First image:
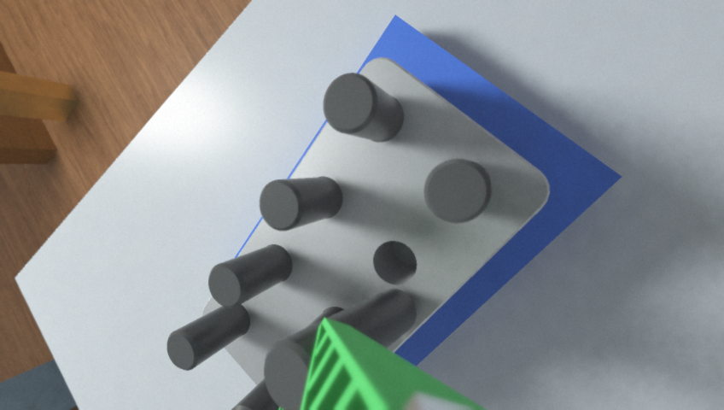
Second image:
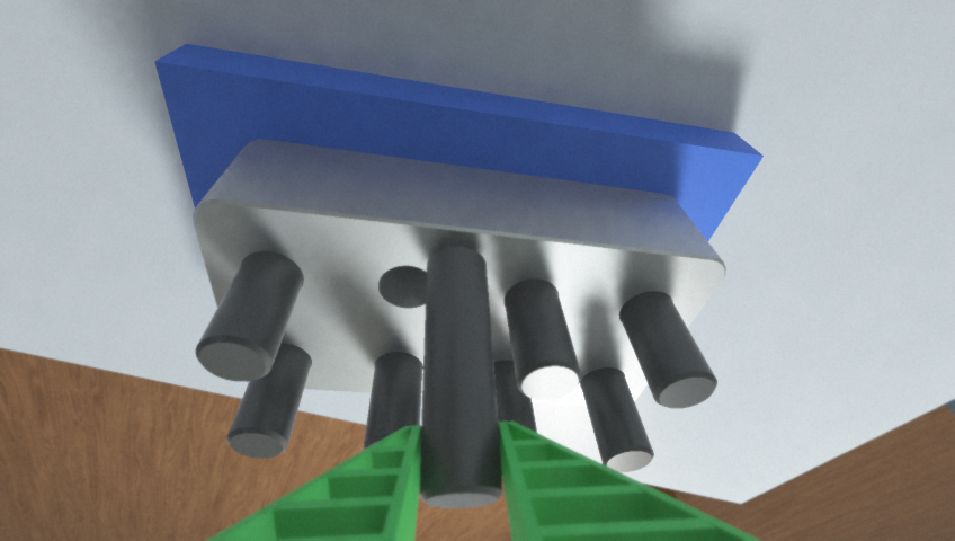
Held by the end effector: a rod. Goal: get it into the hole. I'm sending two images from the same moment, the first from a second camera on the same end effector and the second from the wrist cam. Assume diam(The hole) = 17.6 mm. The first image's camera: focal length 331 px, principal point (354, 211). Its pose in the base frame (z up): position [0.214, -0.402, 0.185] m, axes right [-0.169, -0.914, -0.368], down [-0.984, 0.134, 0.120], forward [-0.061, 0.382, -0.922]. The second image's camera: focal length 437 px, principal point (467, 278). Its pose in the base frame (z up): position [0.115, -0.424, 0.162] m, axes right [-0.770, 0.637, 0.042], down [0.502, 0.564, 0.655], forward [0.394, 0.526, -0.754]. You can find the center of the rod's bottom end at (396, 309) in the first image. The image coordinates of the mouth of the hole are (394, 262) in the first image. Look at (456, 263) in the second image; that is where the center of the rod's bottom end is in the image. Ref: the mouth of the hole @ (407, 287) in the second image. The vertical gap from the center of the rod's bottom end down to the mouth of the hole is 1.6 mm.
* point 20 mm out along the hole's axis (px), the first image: (379, 278)
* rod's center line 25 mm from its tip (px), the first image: (365, 329)
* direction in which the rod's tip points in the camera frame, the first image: [0.52, 0.00, 0.85]
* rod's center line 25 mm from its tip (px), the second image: (458, 340)
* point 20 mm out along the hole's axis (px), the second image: (402, 337)
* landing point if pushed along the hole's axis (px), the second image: (456, 260)
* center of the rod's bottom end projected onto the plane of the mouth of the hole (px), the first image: (397, 308)
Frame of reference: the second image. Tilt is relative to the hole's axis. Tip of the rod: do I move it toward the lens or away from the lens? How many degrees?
Away from the lens, 12°
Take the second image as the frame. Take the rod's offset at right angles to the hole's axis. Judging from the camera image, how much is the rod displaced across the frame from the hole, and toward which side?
14 mm toward the right
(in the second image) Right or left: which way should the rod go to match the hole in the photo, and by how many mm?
Left, 14 mm
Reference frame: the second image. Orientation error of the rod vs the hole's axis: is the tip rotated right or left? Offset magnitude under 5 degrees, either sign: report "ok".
ok
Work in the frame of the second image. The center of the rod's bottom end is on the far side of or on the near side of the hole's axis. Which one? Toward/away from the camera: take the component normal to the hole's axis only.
near side
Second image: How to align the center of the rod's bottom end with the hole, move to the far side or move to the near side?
far side
